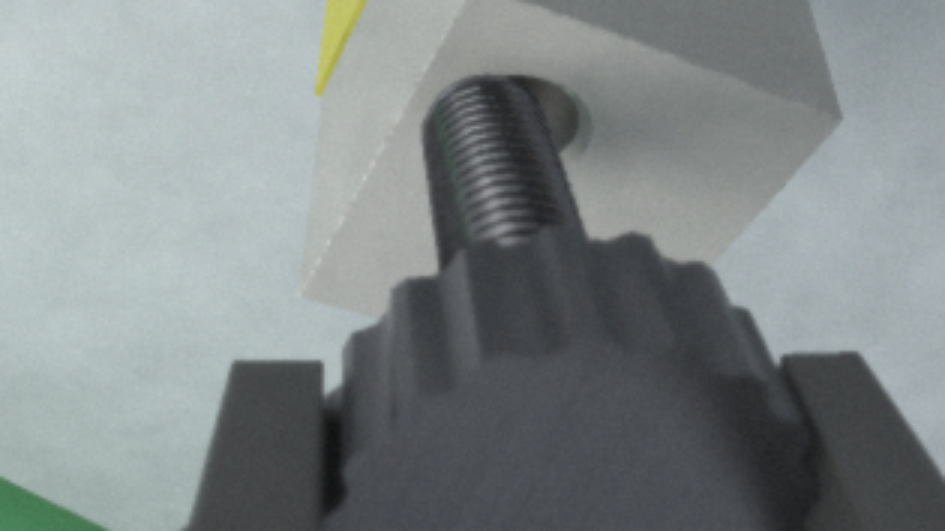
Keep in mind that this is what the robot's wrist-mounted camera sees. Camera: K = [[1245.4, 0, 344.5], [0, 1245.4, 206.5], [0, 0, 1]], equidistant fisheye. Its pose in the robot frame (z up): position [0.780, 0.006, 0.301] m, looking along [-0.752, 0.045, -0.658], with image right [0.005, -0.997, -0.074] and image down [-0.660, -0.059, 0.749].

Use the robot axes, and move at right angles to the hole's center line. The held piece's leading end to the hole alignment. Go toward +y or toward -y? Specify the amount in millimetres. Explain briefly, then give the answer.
Move to the right ≈ 5.0 mm, along [0.11, -0.99, 0.00]
Move further from the camera ≈ 3.7 mm, along [-0.99, -0.11, 0.00]
y: 5.0 × -0.99 + 3.7 × -0.11 = -5.4 mm
=> -y, 5.4 mm
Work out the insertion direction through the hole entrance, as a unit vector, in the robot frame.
[0.00, 0.00, -1.00]
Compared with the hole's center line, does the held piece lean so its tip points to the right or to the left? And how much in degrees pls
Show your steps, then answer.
Tip at (484, 129)
50 mm back along its center line: (525, 307)
If it were straight, that would be at (483, 403)
The difference has a component of 41.6 px to the right
At about 7.99 px/mm, that's 41.6 / 7.99 = 5.2 mm
Its rear end leans asin(5.2 / 50) = 6° that way, so its tip points to the left
=> Left, 6°
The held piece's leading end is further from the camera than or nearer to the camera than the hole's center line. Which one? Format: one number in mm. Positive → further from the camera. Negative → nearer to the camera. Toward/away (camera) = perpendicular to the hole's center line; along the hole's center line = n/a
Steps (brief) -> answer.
Tip at (484, 129), hole at (516, 131)
Gap along the axis ≈ 3.3 mm
Pushed straight in, it lands at (484, 114)
Its miss has a component of 16.8 px nearer to the camera
Scale that way ≈ 4.5 px/mm
Offset = 16.8 / 4.5 = 3.7 mm
=> -3.7
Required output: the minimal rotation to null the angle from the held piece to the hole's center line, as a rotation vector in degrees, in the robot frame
[-4, -20, 0]
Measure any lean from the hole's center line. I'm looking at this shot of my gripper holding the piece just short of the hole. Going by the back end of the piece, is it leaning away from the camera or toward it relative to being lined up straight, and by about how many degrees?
Toward the camera, 20°
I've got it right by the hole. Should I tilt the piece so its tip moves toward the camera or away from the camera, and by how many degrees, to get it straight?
Tip toward the camera, 20°
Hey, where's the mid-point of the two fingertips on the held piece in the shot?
(550, 435)
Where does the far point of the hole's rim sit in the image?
(516, 174)
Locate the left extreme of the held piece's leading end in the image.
(426, 133)
